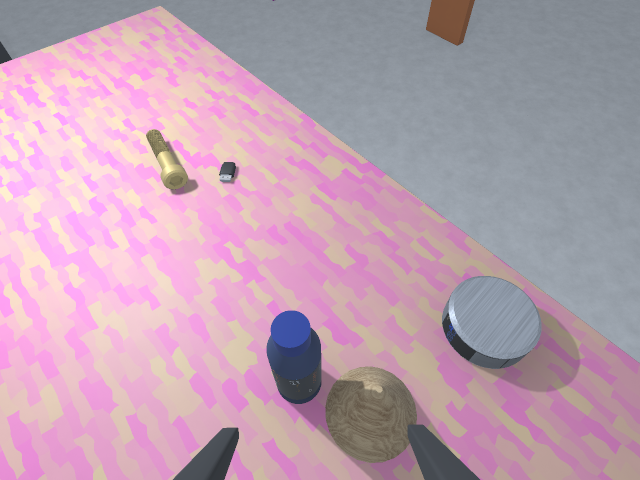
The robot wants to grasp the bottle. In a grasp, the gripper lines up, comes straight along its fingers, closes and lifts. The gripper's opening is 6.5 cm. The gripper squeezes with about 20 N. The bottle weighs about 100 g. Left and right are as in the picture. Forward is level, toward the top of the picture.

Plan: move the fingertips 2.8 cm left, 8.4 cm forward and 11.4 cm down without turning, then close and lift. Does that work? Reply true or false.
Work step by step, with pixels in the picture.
Open fingertips: [239, 339] and [329, 337]
Their height above the table: 10.5 cm
Way in: clear.
The fingers overlap it by 1.9 cm from their tips.
Width at the pads: 2.7 cm
Once gripped, the pads press on it about 5° from head-on.
Weight: about 100 g
Center of mass: [295, 361]
The pads can hold that.
Answer: true

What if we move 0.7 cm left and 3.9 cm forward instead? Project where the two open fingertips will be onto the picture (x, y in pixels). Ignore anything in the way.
[231, 338] and [379, 335]

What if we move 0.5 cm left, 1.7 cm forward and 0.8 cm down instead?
[234, 392] and [387, 390]
